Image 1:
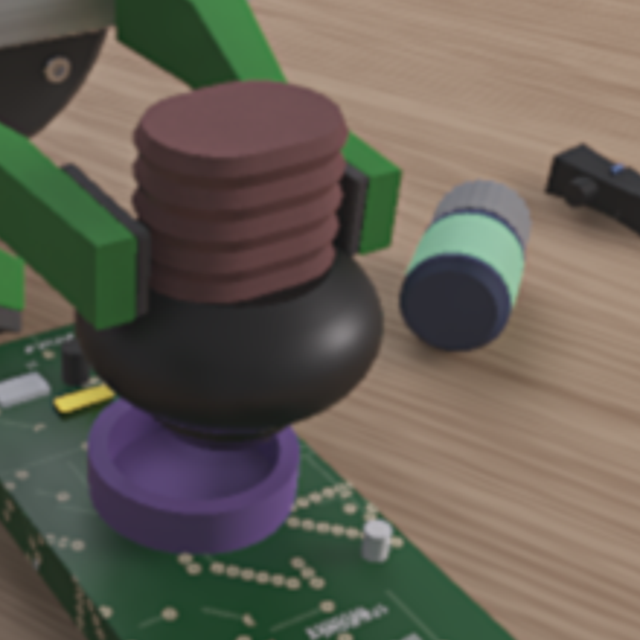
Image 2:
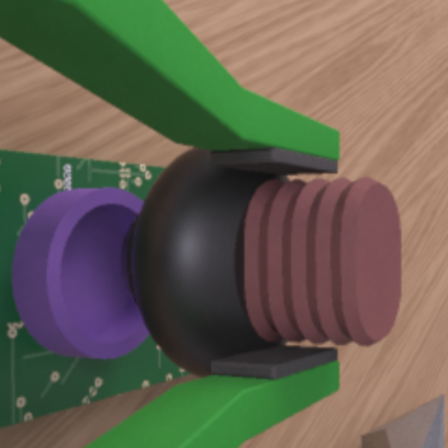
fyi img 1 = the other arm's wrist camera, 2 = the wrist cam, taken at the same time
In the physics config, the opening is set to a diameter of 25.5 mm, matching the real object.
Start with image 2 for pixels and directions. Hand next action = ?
Move the held insert 3 mm toward the bottom of the picture and 3 mm to the near side. Then guide it straight in.
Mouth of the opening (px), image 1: (193, 444)
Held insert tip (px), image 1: (221, 412)
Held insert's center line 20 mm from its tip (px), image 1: (229, 291)
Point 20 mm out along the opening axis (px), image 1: (200, 329)
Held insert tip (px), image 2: (155, 259)
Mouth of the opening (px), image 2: (114, 273)
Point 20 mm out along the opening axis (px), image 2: (205, 274)
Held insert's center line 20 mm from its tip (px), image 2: (248, 260)
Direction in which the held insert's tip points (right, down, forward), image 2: [-0.93, 0.00, 0.37]
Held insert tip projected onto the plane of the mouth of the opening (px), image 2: (125, 259)
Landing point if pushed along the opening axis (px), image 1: (218, 450)
